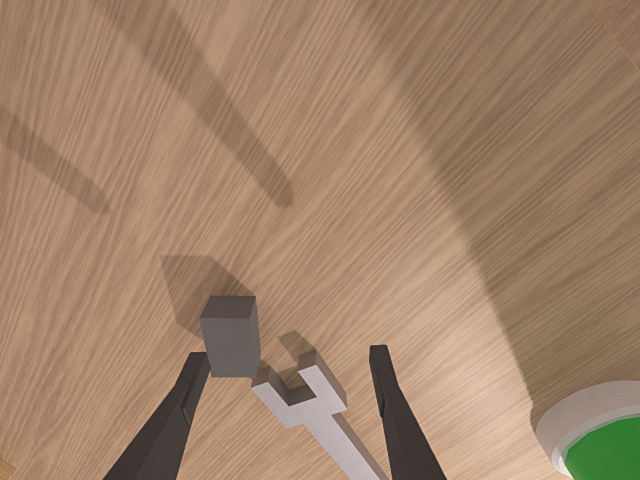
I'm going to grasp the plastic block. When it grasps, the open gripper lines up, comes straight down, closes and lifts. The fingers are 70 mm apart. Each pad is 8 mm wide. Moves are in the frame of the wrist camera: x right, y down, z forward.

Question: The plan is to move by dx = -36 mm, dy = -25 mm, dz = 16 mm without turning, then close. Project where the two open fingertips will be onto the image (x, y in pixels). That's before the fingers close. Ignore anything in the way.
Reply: (148, 295) and (290, 290)

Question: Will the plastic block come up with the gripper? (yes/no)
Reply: no
